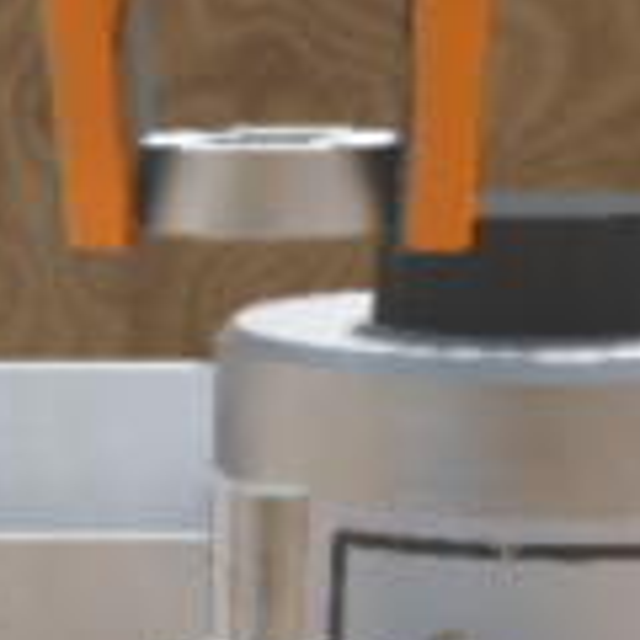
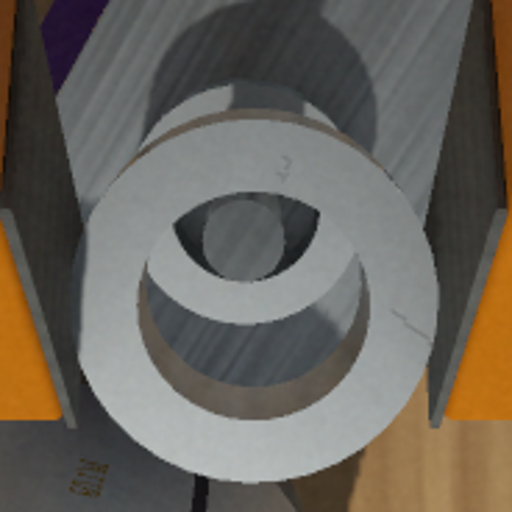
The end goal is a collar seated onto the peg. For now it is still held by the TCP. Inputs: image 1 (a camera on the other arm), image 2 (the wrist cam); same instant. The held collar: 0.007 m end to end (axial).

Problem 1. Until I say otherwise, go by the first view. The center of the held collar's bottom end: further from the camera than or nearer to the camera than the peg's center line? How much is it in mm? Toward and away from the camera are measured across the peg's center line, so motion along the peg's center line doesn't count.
1 mm nearer
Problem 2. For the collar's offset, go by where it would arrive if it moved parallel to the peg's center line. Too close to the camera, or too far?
Too close.
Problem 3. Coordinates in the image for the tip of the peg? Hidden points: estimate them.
(270, 489)
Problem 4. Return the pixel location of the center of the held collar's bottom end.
(268, 226)
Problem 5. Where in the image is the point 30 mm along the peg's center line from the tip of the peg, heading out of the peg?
(283, 133)
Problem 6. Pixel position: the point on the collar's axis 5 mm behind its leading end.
(270, 165)
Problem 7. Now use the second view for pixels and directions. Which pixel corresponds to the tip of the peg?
(243, 241)
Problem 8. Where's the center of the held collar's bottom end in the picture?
(253, 283)
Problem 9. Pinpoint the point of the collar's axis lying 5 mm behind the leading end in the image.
(253, 301)
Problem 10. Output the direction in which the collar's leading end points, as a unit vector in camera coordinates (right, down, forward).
[0.00, -0.35, 0.94]
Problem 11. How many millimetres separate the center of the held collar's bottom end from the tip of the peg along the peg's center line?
23 mm
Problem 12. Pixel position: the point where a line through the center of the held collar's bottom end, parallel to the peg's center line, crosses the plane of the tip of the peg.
(254, 222)
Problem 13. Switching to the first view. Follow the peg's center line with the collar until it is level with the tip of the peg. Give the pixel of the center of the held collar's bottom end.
(259, 492)
